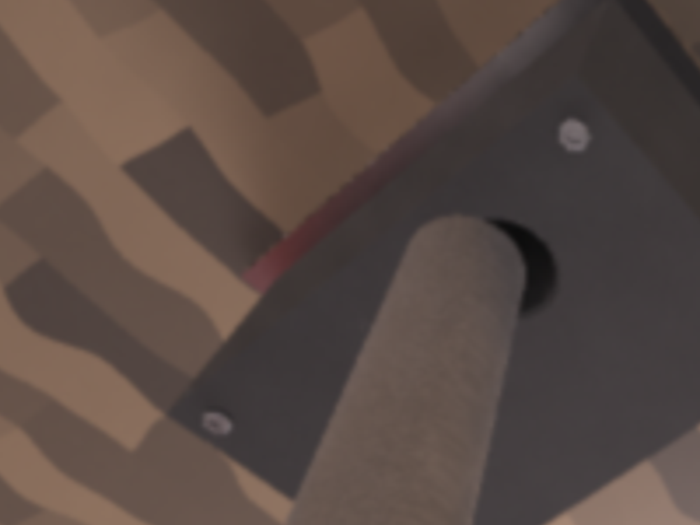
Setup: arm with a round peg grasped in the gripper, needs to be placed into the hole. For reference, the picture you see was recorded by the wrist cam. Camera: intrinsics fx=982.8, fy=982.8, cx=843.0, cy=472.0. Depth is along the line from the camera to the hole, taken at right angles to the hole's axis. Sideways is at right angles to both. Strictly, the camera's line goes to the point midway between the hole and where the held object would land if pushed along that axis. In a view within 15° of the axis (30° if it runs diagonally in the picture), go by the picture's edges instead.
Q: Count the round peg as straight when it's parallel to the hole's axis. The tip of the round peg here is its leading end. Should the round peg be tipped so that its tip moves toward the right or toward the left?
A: Its tip should move toward the right.

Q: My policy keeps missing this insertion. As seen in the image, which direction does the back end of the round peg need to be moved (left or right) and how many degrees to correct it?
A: Left, 3.5 degrees

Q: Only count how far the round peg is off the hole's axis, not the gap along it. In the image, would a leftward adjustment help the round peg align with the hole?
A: No

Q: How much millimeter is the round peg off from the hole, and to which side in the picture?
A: 4.4 mm to the left

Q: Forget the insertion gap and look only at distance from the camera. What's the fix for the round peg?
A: Move it away from the camera.

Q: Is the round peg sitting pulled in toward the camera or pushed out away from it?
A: Pulled in toward the camera, 4.4 mm.
